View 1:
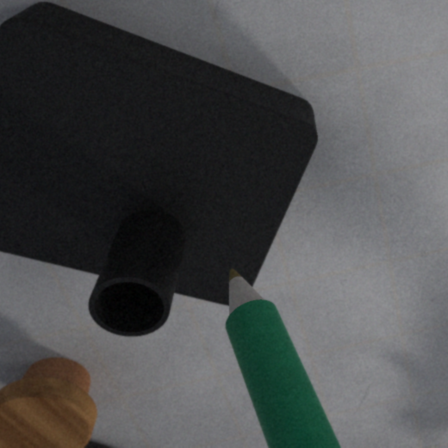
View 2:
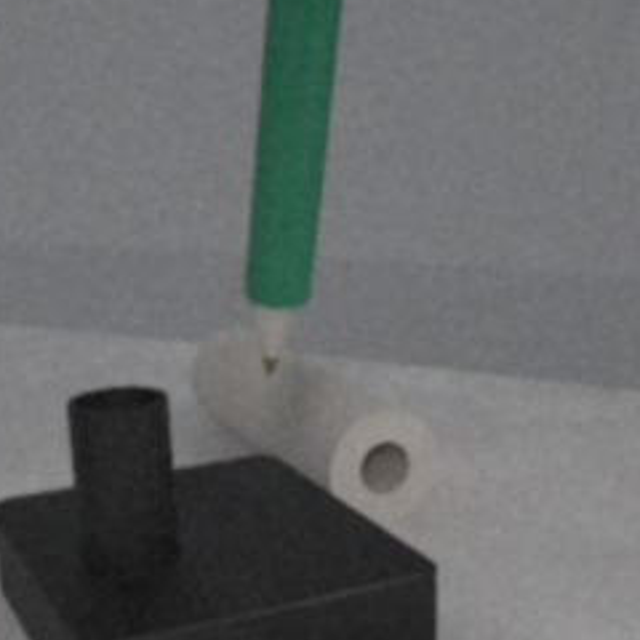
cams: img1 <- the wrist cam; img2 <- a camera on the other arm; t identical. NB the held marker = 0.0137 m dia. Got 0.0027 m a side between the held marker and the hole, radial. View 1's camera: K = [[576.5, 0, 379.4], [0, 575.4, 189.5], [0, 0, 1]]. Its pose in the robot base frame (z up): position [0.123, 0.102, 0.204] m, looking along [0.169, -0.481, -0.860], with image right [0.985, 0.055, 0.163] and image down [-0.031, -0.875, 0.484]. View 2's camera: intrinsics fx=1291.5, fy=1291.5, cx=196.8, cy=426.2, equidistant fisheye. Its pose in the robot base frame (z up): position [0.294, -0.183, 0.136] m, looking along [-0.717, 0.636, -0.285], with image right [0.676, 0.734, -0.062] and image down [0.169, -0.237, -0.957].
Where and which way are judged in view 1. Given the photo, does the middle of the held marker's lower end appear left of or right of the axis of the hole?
Right
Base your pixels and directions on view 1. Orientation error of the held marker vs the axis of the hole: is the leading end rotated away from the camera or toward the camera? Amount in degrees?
Toward, 3 deg
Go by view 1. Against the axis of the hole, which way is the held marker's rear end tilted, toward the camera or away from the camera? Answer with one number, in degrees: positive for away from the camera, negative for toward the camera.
3
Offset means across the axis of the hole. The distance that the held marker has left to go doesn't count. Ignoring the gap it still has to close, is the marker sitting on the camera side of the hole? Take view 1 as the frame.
Yes
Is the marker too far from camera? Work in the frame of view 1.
No
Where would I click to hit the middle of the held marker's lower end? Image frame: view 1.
(231, 270)
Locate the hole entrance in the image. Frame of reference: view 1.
(129, 307)
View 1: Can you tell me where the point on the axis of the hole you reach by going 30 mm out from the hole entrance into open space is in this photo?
(104, 386)
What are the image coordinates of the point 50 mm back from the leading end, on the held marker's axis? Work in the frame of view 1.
(293, 419)
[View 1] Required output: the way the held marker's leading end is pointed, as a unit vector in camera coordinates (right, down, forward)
[-0.45, -0.56, 0.70]
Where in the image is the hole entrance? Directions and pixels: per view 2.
(117, 399)
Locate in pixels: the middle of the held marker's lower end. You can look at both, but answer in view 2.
(269, 372)
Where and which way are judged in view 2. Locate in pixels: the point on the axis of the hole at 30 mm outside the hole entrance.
(106, 264)
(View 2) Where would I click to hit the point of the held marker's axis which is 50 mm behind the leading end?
(290, 151)
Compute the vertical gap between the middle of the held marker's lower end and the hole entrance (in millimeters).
6.8 mm
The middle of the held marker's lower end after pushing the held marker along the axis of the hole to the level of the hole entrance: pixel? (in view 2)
(270, 404)
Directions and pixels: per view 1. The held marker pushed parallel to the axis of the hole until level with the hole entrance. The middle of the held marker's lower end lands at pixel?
(233, 256)
